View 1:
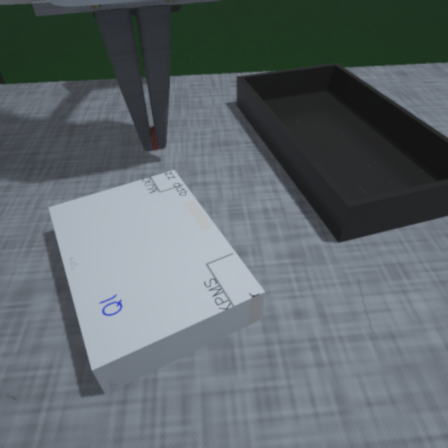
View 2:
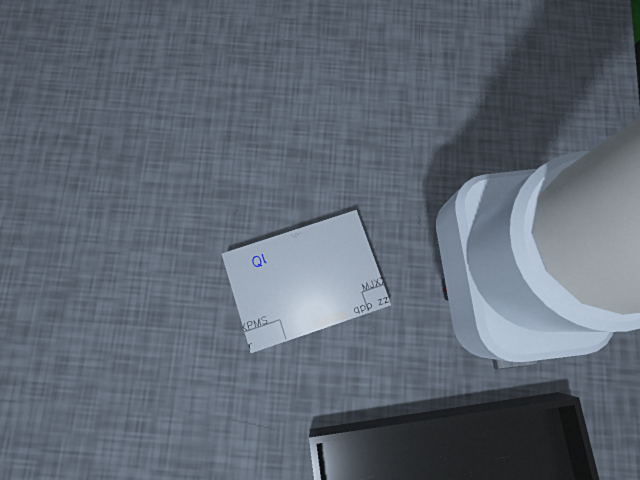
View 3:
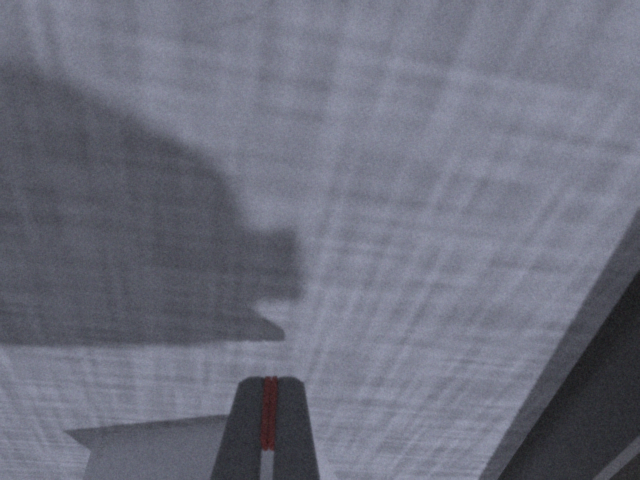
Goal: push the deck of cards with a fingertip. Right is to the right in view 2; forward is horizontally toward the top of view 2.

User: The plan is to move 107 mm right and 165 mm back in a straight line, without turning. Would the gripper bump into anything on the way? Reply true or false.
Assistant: true
